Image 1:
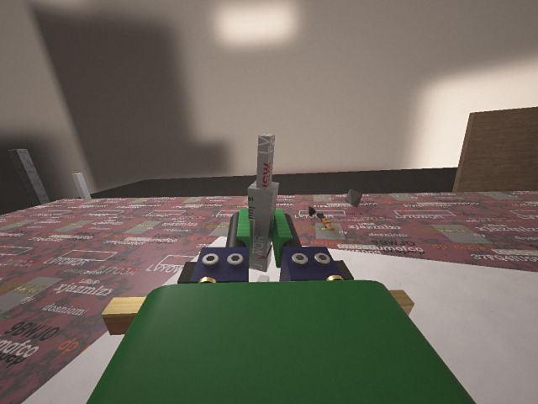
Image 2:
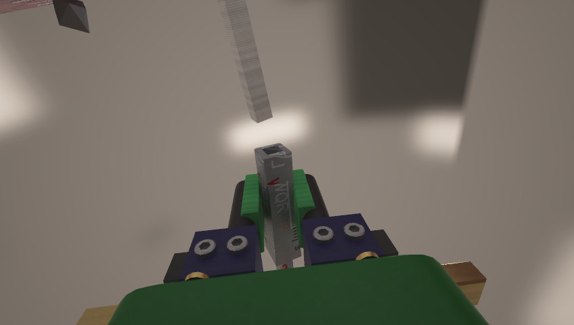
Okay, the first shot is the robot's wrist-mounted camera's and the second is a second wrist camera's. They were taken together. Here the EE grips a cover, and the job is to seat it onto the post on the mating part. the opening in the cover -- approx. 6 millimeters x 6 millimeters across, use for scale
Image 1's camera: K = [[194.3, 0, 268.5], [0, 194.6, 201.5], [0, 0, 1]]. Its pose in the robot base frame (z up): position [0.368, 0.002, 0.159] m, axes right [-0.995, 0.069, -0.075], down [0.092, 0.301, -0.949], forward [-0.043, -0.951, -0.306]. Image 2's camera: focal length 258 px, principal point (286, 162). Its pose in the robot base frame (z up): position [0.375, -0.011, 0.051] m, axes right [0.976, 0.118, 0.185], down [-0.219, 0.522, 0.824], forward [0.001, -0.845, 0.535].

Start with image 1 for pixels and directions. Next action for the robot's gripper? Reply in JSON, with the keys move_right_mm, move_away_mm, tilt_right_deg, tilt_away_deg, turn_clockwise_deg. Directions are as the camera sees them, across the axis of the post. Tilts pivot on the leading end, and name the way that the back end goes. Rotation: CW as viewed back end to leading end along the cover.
{"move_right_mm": 1.0, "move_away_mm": 2.1, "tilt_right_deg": -7, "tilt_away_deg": 7, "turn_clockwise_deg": 4}
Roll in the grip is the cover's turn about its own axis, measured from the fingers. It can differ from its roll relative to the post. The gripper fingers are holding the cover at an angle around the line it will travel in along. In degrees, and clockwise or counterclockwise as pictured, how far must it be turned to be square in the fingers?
19 degrees, counterclockwise
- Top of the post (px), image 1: (263, 278)
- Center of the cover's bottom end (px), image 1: (259, 264)
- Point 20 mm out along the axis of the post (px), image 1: (260, 248)
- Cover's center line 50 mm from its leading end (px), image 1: (264, 176)
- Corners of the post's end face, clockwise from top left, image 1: (260, 274), (269, 276), (265, 282), (256, 280)
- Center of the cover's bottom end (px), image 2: (272, 150)
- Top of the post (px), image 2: (261, 117)
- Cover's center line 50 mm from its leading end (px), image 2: (283, 258)
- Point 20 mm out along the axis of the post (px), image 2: (274, 167)
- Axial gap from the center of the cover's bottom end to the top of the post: 11 mm
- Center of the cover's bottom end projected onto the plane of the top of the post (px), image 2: (264, 119)
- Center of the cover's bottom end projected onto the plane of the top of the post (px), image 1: (261, 281)
